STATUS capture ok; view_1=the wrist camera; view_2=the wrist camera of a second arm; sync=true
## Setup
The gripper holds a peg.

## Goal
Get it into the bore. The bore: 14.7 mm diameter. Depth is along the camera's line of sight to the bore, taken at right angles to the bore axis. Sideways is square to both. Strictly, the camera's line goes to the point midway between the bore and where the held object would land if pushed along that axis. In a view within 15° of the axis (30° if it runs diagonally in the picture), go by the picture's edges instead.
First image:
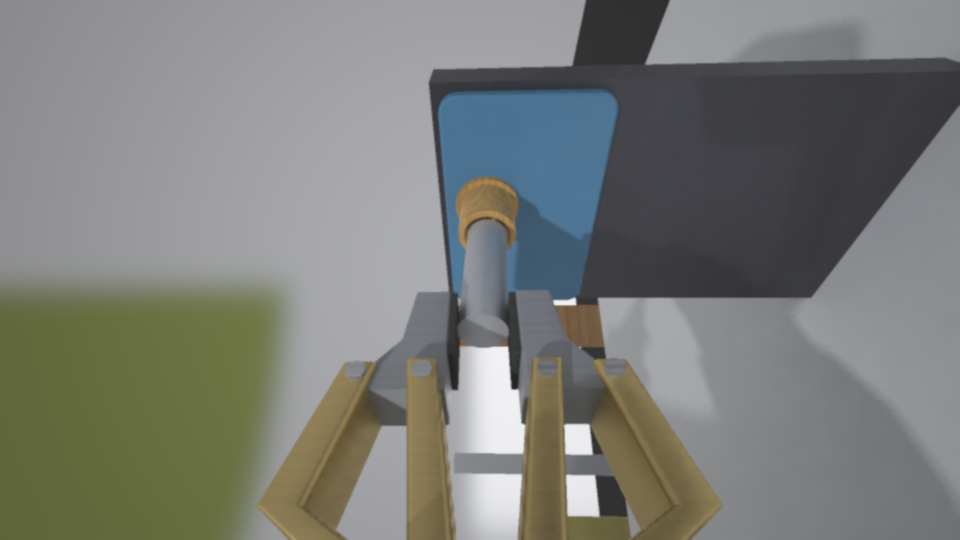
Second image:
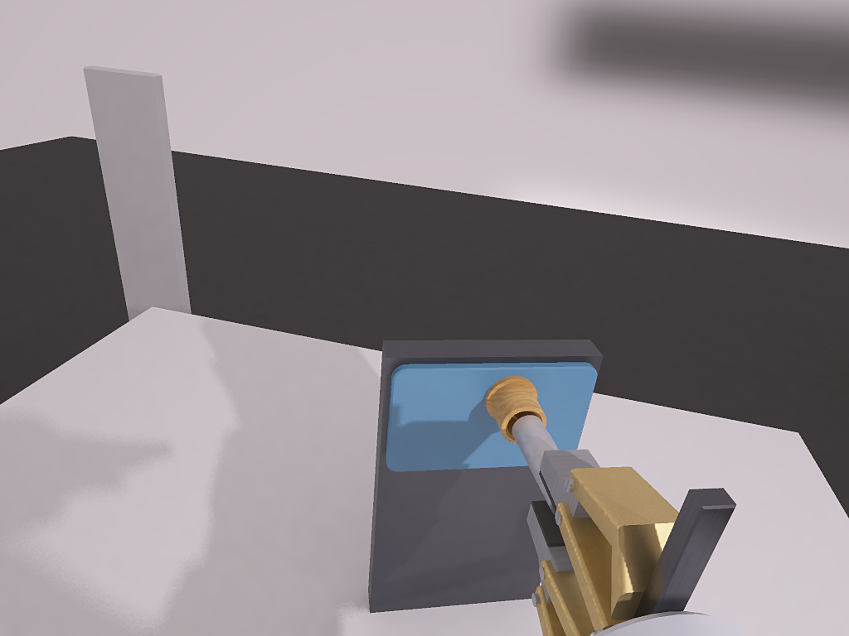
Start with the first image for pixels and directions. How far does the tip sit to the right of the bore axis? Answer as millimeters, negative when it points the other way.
0

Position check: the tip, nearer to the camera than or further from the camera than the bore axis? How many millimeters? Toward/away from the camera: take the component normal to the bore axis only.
nearer, 1 mm

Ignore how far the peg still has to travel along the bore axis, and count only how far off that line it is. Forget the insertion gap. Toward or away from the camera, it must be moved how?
Away from the camera

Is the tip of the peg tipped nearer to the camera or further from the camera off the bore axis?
further

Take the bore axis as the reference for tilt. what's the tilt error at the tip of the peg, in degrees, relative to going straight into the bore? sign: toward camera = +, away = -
-2°

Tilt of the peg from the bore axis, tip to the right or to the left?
right

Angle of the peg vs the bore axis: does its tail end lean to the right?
no
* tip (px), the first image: [487, 235]
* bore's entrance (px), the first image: [487, 235]
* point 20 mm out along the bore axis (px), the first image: [487, 272]
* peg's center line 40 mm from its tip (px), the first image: [483, 318]
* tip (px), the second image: [527, 428]
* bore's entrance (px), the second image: [524, 426]
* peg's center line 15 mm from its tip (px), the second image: [539, 450]
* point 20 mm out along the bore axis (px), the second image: [539, 456]
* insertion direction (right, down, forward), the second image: [-0.15, -0.47, 0.87]
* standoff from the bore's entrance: 1 mm
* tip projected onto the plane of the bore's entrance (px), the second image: [526, 426]
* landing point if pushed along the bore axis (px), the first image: [487, 233]
